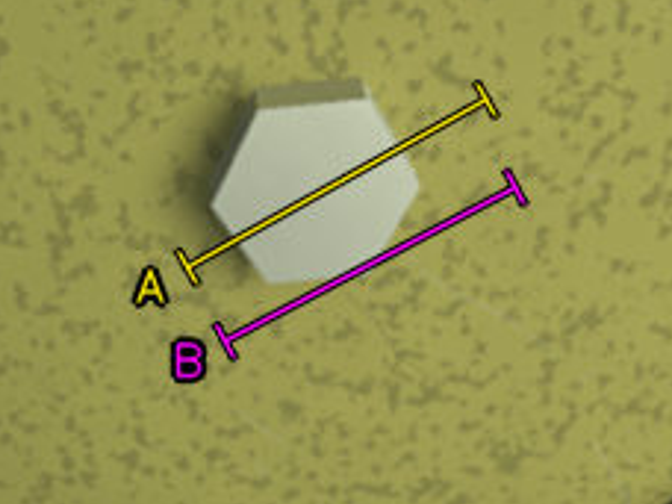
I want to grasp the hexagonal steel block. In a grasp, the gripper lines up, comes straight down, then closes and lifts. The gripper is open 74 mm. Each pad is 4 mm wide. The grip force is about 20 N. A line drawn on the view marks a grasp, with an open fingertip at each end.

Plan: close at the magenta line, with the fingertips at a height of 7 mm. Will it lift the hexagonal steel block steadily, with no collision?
No.
